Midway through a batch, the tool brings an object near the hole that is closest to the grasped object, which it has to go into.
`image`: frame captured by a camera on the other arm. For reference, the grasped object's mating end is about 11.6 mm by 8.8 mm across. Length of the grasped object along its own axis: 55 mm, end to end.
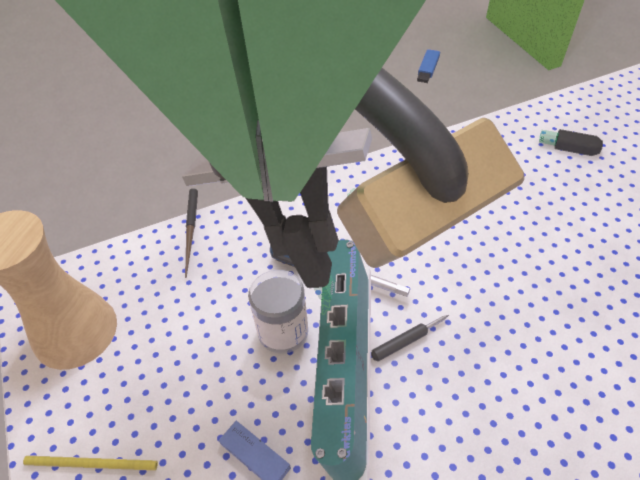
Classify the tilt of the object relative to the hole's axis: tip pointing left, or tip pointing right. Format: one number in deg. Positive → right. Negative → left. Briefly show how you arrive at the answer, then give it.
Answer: Tip at (327, 290)
50 mm back along its center line: (296, 230)
If it were straight, that would be at (301, 233)
The difference has a component of 3.4 px left
At about 2.1 px/mm, that's 3.4 / 2.1 = 1.6 mm
Its tail end leans asin(1.6 / 50) = 2° that way, so its tip points right
=> +2

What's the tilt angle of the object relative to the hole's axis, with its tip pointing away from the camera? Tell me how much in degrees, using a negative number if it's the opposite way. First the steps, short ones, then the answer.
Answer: If it were straight, the object would be seen about 36° from end-on
It's seen about 40° from end-on
Its tail end leans 40 - 36 = 4° away from the camera, so its tip points towards the camera
=> -4

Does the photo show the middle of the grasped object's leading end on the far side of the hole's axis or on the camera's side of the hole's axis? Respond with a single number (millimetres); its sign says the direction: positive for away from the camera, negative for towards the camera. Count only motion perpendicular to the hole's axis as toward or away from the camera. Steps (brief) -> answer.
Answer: Tip at (327, 290), hole at (339, 316)
Gap along the axis ≈ 20.4 mm
Pushed straight in, it lands at (335, 310)
Its miss has a component of 6.6 px away from the camera
Scale that way ≈ 1.48 px/mm
Offset = 6.6 / 1.48 = 4.5 mm
=> +4.5
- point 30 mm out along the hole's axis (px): (326, 287)
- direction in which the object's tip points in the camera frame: [0.30, 0.64, 0.70]
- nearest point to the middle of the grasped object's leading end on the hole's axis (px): (330, 296)
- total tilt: 5 deg
